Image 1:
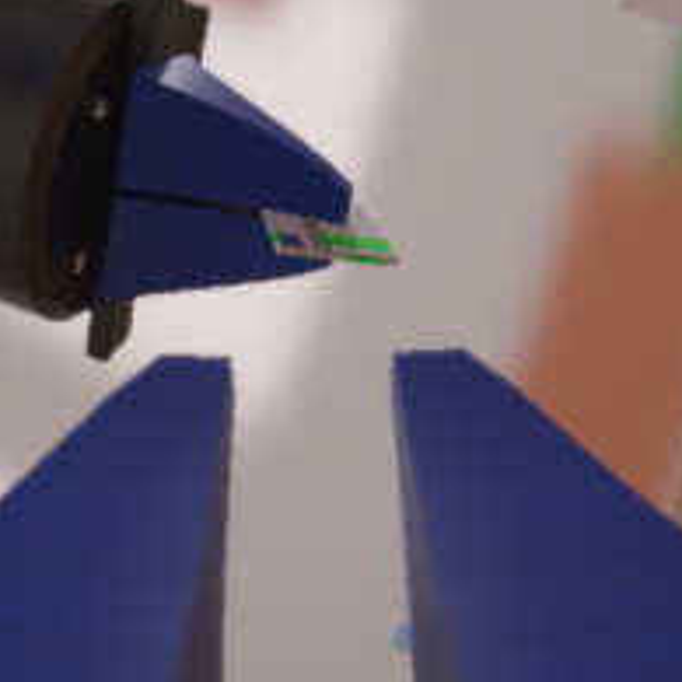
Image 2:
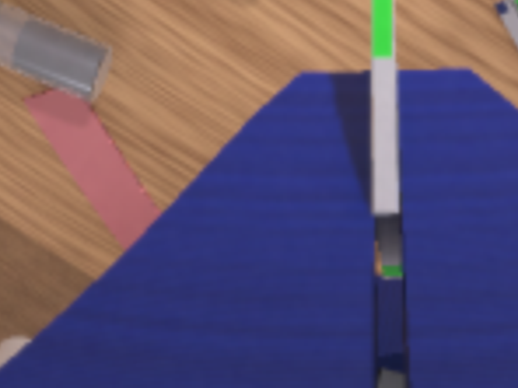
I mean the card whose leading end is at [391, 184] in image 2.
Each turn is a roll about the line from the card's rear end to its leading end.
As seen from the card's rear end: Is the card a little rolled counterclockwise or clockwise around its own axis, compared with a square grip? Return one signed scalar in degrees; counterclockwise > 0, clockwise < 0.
0
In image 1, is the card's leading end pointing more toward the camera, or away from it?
toward
